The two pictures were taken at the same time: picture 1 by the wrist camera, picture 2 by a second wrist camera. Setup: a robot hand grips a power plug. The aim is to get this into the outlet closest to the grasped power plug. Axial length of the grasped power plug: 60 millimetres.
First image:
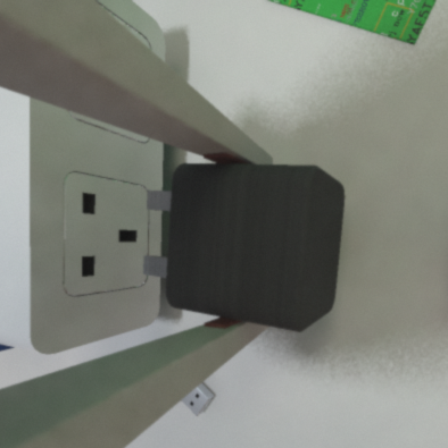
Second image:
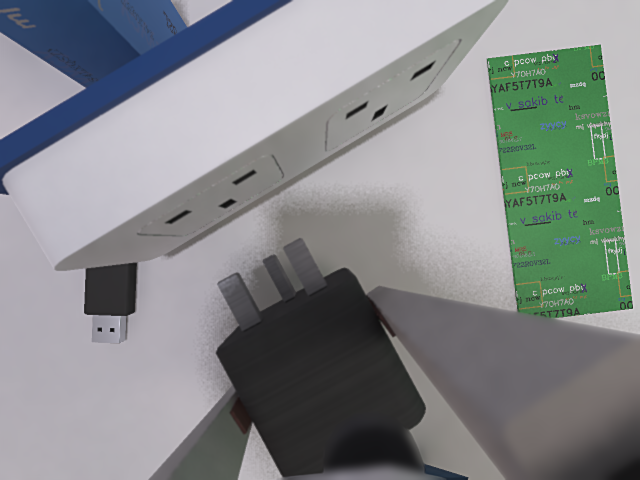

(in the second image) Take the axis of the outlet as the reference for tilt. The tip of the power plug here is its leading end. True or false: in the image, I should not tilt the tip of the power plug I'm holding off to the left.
False

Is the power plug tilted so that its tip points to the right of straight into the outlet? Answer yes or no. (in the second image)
yes

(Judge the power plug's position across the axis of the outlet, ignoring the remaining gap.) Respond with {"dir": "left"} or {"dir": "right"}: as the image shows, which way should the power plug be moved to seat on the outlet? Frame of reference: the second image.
{"dir": "left"}

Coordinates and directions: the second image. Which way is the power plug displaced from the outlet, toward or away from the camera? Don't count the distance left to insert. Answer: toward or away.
away

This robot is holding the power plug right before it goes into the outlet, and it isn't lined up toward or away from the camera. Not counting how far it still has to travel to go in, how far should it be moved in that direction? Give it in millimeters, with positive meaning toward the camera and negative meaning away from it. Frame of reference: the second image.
+4 mm
